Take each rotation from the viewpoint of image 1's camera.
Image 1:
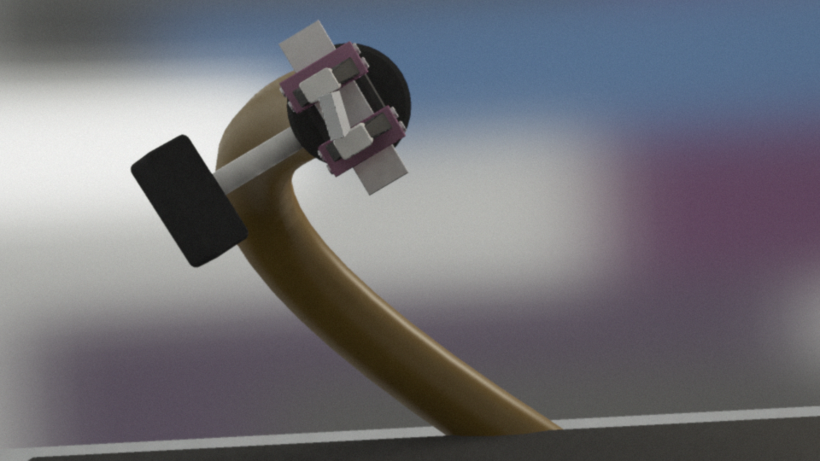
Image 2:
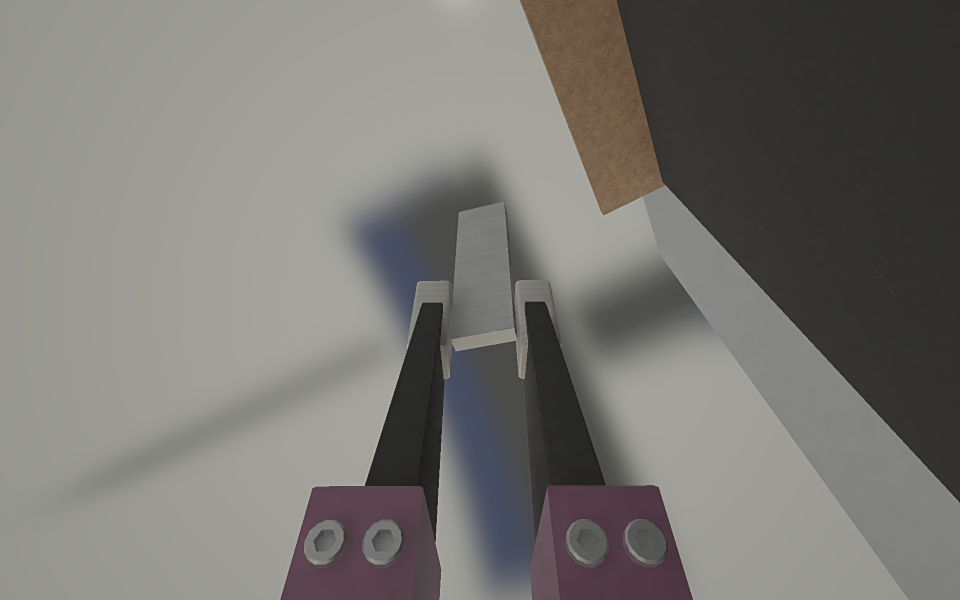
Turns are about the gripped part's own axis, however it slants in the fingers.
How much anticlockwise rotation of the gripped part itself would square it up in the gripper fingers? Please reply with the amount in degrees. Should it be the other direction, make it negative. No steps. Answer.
15
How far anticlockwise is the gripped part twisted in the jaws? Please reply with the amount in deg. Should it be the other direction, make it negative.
-15
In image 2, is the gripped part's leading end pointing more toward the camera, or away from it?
Away
